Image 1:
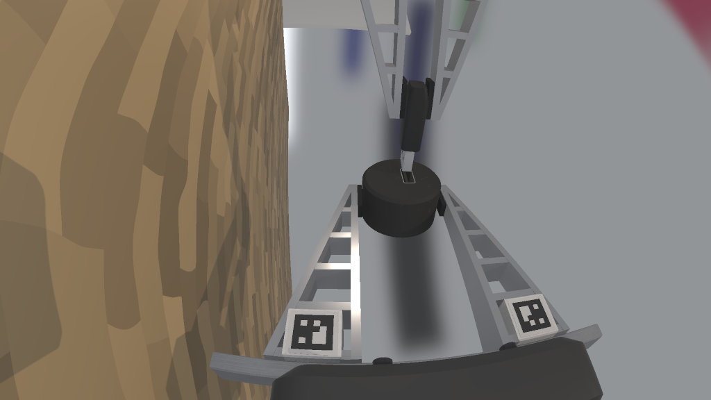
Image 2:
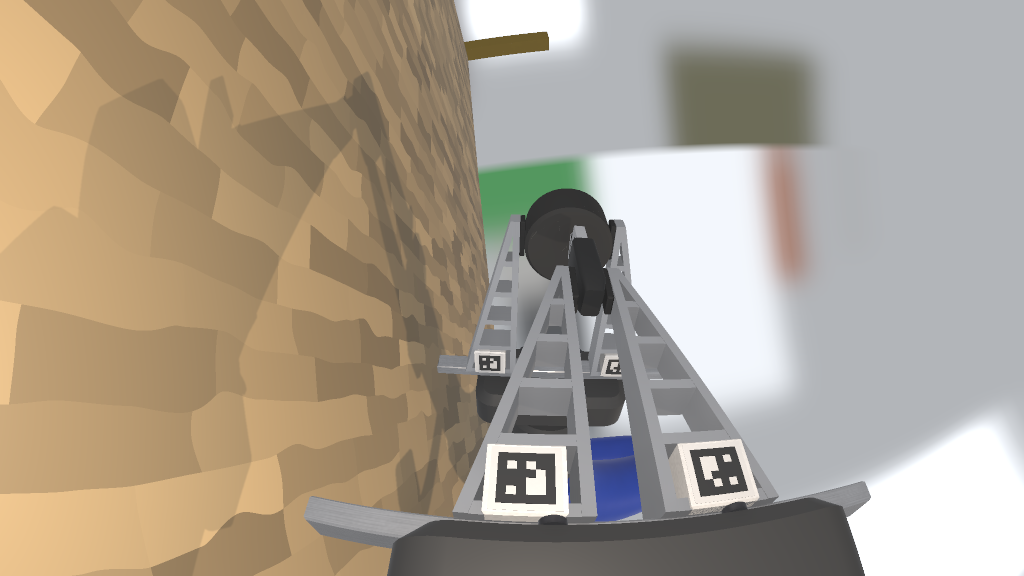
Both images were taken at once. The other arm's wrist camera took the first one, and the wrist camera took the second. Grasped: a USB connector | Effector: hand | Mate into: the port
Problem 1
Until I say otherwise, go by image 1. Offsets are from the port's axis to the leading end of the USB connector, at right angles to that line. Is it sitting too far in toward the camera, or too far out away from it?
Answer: Too far out away from it
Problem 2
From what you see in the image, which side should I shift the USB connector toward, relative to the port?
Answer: The right
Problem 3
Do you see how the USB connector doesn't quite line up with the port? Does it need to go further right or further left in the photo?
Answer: It needs to go further right.
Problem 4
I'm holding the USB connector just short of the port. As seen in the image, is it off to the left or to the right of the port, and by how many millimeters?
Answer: To the left, 1.6 mm
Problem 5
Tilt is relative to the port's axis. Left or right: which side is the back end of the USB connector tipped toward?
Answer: Right
